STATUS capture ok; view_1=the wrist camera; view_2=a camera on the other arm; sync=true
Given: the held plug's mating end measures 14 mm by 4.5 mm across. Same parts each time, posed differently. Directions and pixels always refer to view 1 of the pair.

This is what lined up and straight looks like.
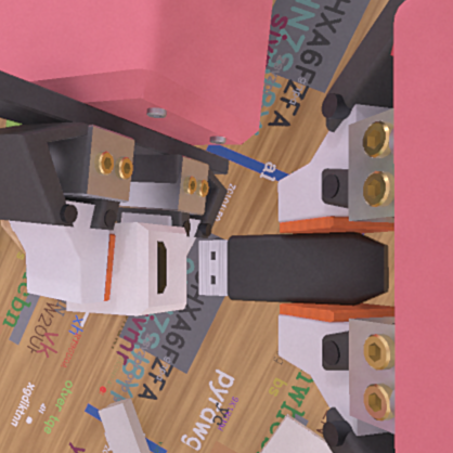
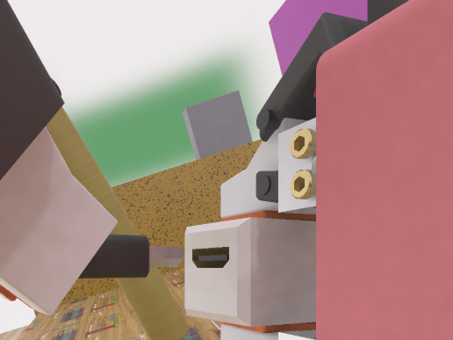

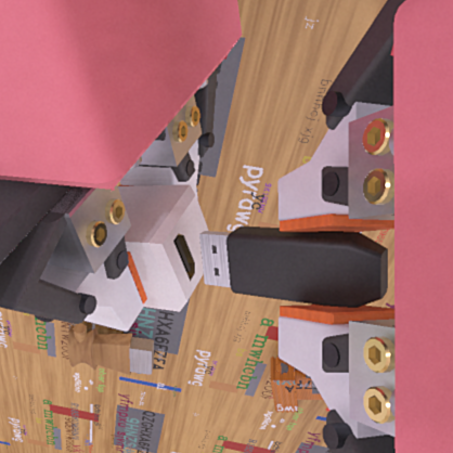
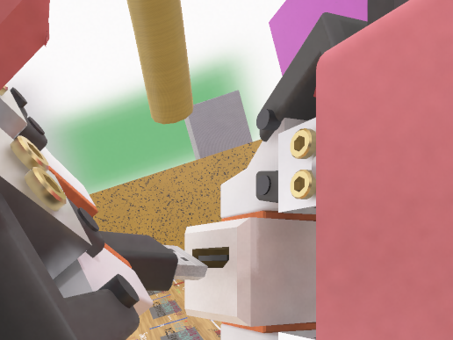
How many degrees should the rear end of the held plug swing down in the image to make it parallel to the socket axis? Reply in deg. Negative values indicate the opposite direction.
-2

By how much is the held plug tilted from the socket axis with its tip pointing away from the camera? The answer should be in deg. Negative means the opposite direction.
2

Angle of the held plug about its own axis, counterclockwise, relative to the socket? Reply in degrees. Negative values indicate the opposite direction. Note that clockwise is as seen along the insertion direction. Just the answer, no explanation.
-22
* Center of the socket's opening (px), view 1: [185, 255]
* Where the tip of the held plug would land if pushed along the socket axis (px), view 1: [189, 255]

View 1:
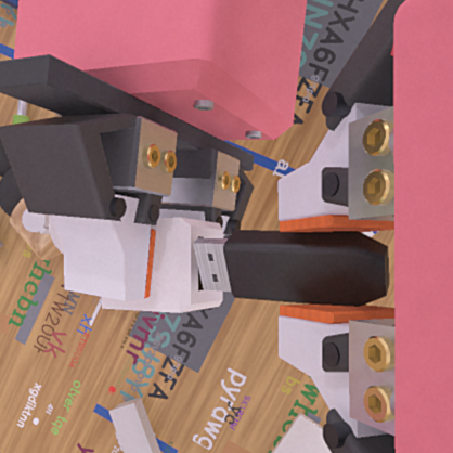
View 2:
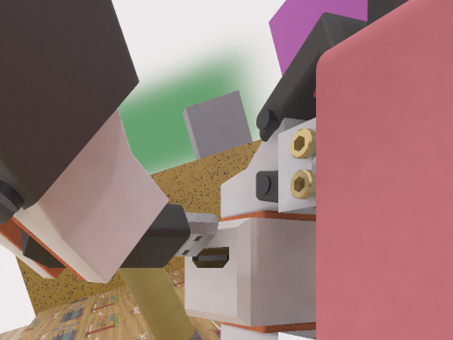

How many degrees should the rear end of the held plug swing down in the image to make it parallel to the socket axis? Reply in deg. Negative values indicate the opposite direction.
-2

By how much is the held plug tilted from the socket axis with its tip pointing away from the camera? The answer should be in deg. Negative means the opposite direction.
0

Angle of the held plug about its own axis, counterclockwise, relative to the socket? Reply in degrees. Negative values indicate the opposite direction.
31
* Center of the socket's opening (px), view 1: [202, 263]
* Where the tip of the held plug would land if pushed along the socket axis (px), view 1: [194, 262]

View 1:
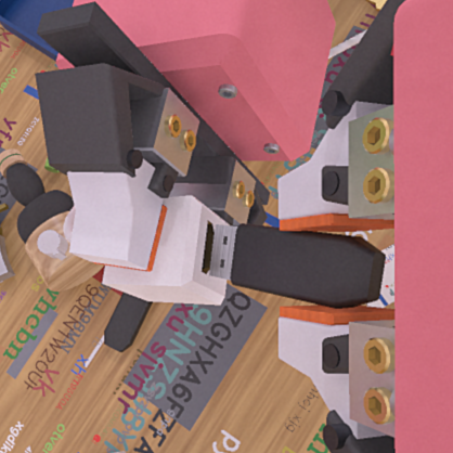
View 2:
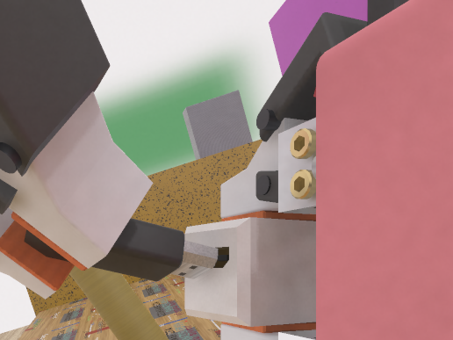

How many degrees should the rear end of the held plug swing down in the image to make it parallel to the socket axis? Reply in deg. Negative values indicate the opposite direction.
-8

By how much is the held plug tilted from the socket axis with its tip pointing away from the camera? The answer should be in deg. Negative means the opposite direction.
16

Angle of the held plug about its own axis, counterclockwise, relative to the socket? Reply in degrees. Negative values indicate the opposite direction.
15
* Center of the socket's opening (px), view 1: [208, 248]
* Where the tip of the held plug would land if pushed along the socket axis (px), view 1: [211, 250]
